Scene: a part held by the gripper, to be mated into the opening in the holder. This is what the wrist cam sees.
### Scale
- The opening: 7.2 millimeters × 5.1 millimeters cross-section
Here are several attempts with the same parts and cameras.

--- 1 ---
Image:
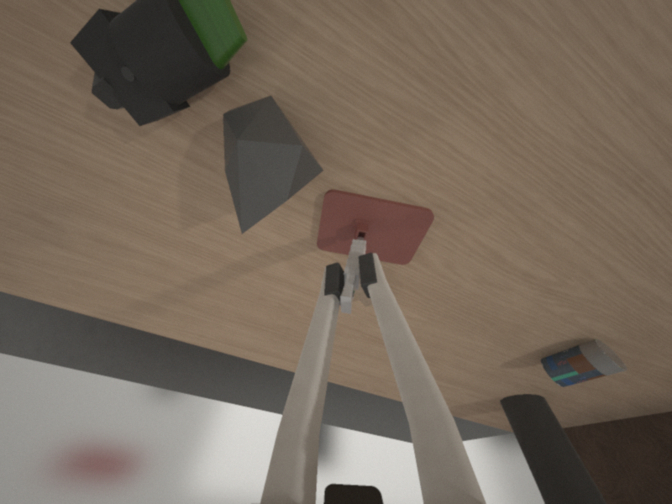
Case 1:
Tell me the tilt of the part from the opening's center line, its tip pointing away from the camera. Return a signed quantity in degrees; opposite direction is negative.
2
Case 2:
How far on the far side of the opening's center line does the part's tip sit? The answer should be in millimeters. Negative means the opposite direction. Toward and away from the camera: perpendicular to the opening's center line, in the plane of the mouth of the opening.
1.8
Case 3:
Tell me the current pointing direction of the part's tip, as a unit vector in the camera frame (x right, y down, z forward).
[0.22, -0.62, 0.75]

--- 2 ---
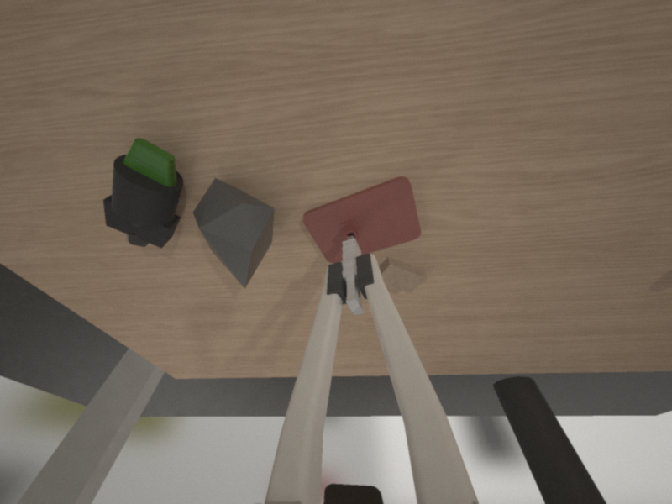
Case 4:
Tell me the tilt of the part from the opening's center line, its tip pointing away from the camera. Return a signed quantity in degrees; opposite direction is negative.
0
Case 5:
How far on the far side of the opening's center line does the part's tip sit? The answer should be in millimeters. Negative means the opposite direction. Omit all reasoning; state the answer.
0.0
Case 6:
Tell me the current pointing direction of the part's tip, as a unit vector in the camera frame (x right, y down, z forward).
[0.02, -0.66, 0.75]

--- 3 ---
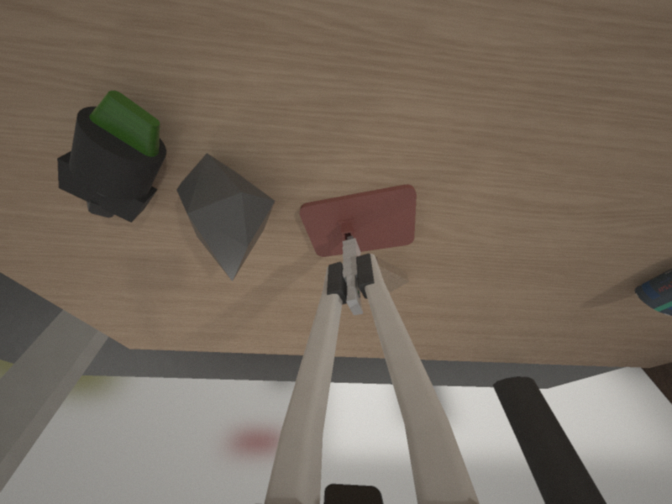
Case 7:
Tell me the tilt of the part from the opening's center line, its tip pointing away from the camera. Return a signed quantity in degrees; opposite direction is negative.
6
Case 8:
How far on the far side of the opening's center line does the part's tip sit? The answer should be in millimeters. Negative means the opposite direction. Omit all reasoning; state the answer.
2.5
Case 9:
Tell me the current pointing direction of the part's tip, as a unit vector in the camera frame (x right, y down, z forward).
[0.02, -0.66, 0.75]

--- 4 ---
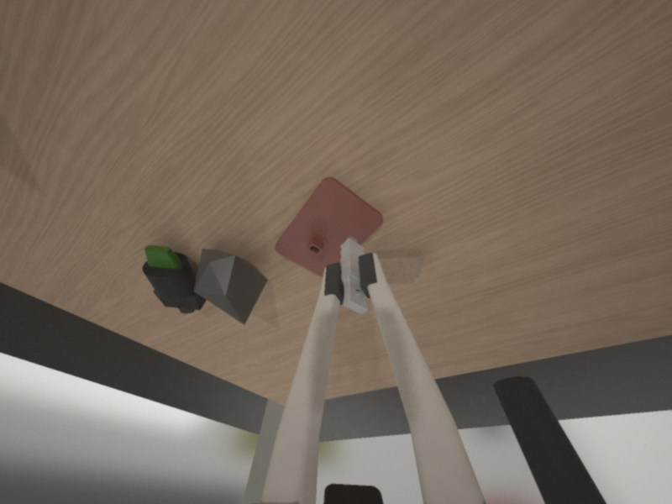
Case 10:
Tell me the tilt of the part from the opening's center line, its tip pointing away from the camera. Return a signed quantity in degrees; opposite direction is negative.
-1
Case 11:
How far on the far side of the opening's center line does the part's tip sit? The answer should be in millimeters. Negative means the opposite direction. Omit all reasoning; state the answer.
-14.8
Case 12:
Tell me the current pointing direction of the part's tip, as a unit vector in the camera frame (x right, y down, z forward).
[0.02, -0.66, 0.75]

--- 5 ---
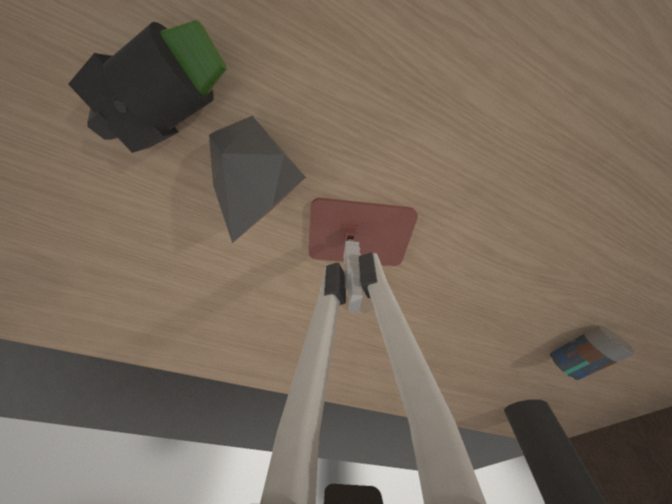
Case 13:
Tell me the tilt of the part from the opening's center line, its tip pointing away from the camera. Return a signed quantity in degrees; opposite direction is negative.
0
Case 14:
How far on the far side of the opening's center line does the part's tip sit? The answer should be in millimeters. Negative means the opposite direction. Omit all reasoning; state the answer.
-0.2
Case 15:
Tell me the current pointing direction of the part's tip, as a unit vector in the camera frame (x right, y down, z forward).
[0.01, -0.58, 0.81]

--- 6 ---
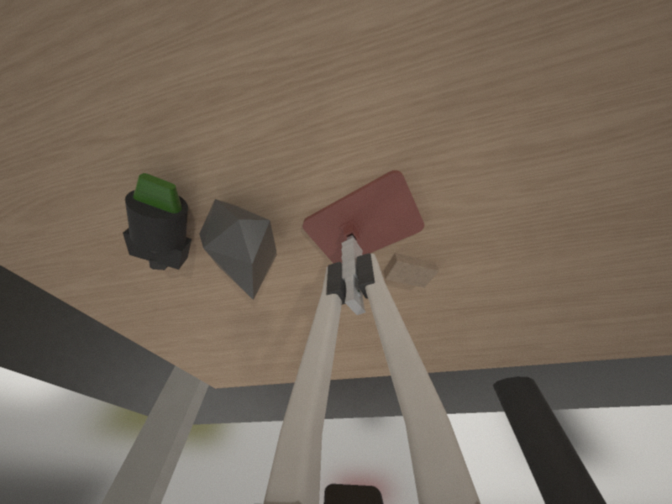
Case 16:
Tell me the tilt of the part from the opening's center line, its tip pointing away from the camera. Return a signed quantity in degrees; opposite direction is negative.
0
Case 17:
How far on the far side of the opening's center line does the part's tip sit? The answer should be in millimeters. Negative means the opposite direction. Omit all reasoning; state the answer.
-0.1
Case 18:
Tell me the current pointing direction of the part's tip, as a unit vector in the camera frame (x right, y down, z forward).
[0.02, -0.66, 0.75]

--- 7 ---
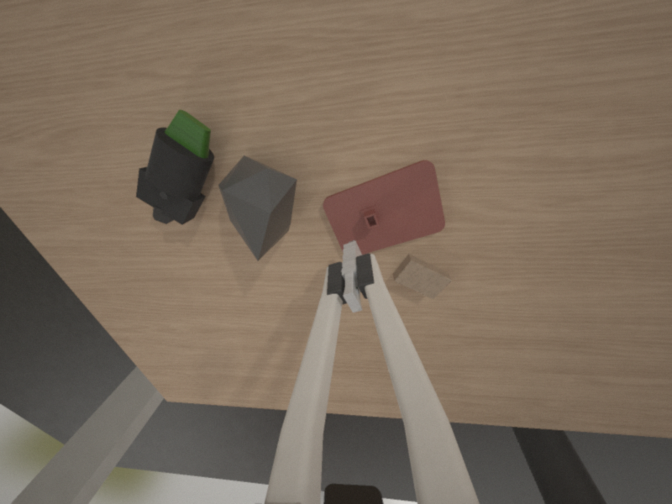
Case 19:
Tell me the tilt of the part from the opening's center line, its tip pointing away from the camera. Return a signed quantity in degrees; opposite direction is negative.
-3
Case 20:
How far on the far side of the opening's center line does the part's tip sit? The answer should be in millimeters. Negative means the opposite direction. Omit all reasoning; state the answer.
15.9
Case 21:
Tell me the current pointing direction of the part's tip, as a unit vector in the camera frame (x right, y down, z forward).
[0.07, -0.55, 0.83]

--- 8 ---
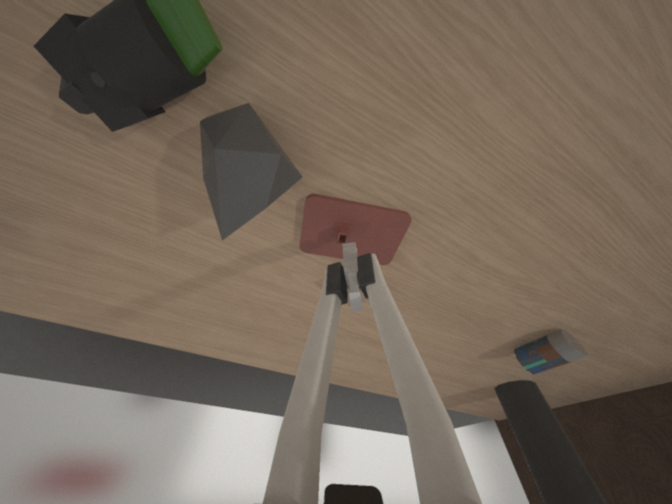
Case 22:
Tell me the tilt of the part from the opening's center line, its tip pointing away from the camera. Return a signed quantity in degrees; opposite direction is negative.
9
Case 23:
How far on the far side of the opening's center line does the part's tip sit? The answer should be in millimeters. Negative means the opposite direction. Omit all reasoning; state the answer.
2.0
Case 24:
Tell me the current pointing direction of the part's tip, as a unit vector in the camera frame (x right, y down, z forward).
[-0.01, -0.53, 0.85]
